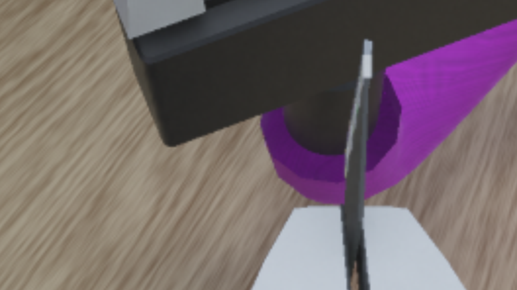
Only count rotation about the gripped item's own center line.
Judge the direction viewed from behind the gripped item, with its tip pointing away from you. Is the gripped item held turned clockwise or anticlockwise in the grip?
Clockwise
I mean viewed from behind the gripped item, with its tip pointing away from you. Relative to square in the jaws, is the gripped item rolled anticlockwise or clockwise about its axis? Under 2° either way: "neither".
Clockwise
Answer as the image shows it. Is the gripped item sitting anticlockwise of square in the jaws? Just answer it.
No
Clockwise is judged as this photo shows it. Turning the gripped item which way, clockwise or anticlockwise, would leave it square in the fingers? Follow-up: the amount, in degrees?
5° anticlockwise
